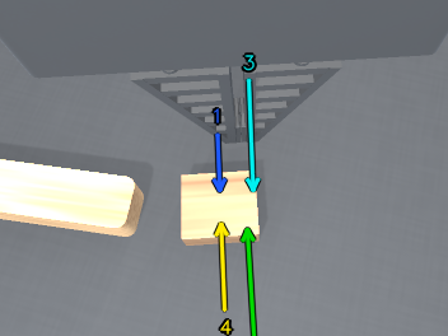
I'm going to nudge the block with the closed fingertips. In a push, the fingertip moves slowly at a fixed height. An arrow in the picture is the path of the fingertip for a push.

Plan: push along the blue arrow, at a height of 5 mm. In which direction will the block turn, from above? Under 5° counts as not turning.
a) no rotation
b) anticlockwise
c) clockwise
a
